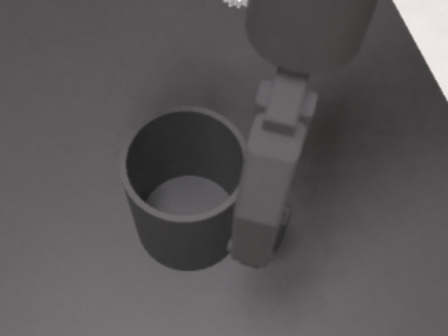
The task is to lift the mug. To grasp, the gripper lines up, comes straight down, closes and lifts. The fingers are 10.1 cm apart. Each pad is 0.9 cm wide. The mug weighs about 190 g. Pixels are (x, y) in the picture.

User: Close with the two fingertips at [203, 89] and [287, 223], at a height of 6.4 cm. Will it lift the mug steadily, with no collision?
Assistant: No.
